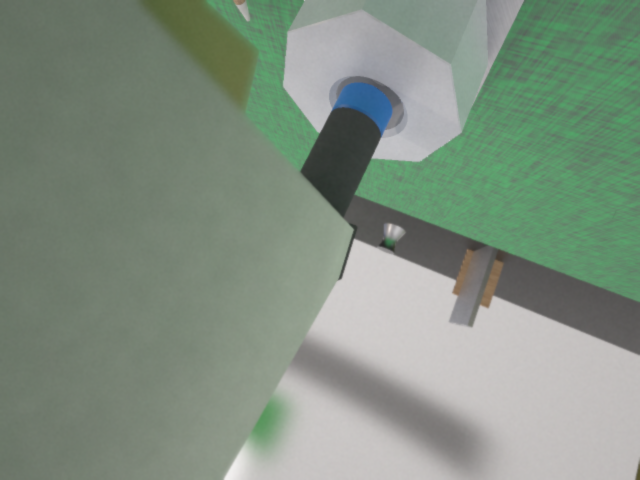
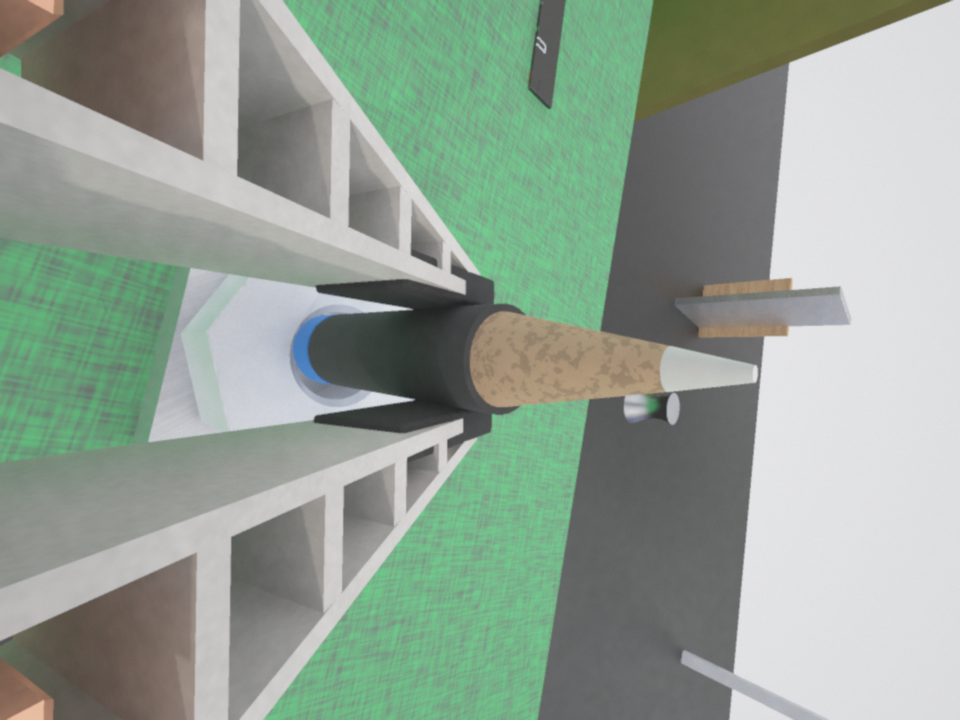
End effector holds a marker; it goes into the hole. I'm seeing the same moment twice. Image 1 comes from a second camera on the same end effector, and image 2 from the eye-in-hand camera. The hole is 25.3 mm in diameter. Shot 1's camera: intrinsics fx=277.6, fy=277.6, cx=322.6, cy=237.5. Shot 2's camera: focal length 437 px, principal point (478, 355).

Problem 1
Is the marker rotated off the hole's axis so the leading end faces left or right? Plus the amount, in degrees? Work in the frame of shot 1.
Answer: right, 1.1°

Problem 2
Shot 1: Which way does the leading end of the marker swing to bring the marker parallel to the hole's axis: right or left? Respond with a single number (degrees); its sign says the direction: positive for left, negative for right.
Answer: 1.1

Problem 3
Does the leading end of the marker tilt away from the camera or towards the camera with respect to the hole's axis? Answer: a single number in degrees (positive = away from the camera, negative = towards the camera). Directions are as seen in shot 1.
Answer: -0.3

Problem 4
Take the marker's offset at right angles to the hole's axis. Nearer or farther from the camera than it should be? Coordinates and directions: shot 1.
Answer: nearer

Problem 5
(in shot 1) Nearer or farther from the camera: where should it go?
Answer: farther
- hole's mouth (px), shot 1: (366, 110)
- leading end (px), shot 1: (367, 102)
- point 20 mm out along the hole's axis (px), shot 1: (344, 158)
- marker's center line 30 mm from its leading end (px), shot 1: (328, 180)
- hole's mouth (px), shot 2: (341, 355)
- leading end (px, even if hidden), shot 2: (325, 348)
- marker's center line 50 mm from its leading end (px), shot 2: (442, 355)
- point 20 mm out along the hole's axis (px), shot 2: (379, 357)
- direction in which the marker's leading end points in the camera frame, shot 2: [-0.70, -0.04, 0.72]
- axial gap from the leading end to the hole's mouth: 1.6 mm
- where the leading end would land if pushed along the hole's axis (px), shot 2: (322, 348)
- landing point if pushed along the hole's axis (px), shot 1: (368, 98)
